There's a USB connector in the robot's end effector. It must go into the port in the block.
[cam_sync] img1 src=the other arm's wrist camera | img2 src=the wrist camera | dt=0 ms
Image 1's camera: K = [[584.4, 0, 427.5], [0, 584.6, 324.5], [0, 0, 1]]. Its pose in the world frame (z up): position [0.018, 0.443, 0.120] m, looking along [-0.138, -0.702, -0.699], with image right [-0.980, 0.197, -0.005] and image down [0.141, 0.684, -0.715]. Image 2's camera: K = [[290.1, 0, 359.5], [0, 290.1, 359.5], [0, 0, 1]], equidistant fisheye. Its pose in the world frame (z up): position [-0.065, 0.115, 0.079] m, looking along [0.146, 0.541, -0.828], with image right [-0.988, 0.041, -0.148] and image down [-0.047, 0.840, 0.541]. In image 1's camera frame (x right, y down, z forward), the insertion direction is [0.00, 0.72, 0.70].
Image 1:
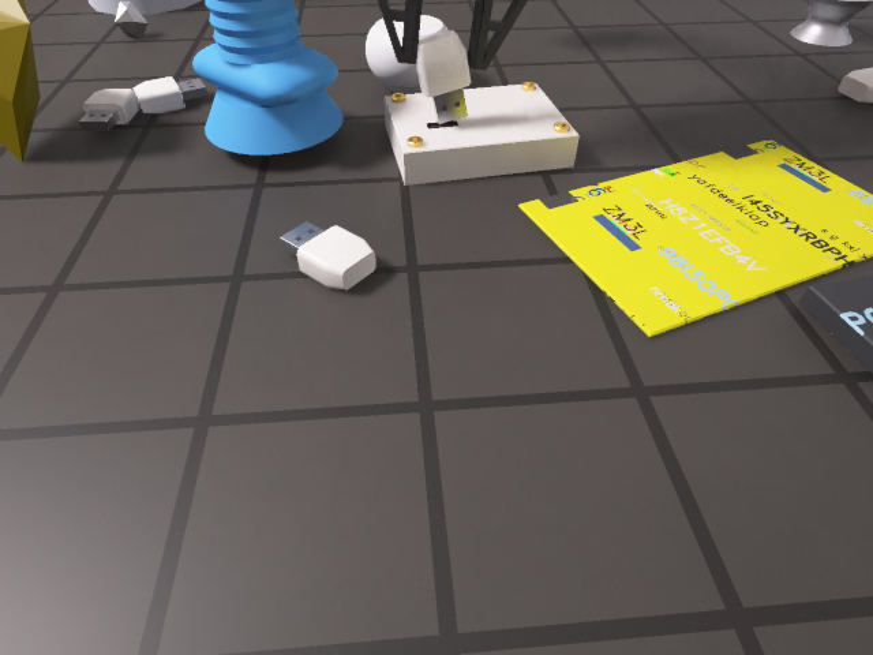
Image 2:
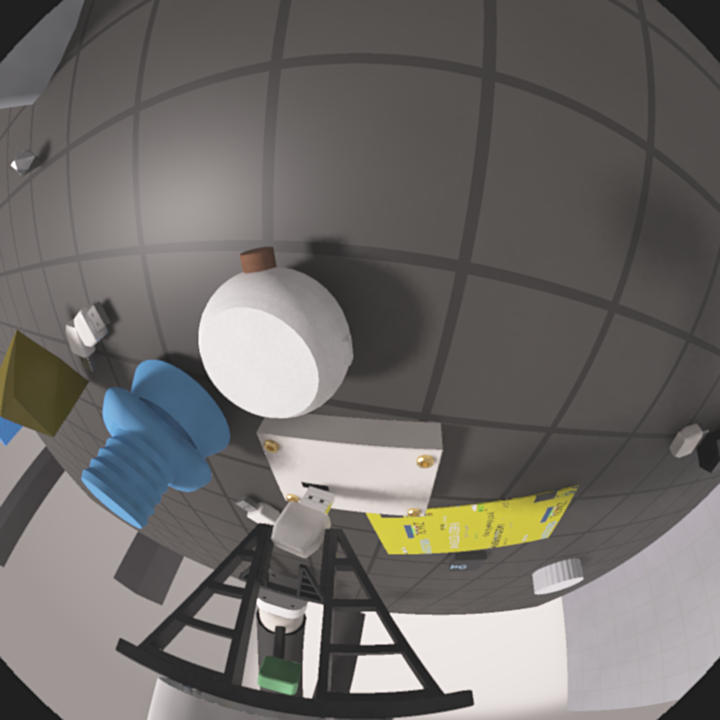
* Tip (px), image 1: [452, 118]
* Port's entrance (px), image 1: [442, 124]
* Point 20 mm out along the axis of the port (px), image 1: [443, 73]
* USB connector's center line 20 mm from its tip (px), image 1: [442, 66]
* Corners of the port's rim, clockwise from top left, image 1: [425, 123], [456, 120], [459, 126], [428, 129]
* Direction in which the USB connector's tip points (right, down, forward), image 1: [0.22, 0.75, 0.63]
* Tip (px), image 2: [322, 492]
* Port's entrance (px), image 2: [315, 486]
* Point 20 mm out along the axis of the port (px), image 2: [303, 525]
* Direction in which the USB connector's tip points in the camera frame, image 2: [0.34, -0.42, 0.84]
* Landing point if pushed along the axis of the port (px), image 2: [323, 488]
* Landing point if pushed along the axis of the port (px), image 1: [452, 124]

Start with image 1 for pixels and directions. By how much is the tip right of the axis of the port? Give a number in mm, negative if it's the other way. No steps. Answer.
4

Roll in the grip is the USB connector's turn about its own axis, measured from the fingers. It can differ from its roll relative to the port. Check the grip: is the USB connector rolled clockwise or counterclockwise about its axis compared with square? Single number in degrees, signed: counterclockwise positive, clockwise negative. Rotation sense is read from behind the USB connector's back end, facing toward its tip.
0.7

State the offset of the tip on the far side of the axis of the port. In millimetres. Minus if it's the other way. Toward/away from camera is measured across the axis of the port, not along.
0

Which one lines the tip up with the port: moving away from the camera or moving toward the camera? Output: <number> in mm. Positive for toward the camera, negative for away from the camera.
0

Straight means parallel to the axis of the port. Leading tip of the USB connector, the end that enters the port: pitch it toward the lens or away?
Away

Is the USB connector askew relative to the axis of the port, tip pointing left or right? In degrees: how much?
Right, 12.5°

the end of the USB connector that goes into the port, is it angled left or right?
right

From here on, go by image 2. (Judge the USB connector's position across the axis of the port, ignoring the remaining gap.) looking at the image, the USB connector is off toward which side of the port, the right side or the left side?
the right side

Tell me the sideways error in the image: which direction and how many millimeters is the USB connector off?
Right, 4 mm

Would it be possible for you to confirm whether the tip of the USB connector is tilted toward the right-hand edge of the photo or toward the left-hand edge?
It is tilted toward the right-hand edge.
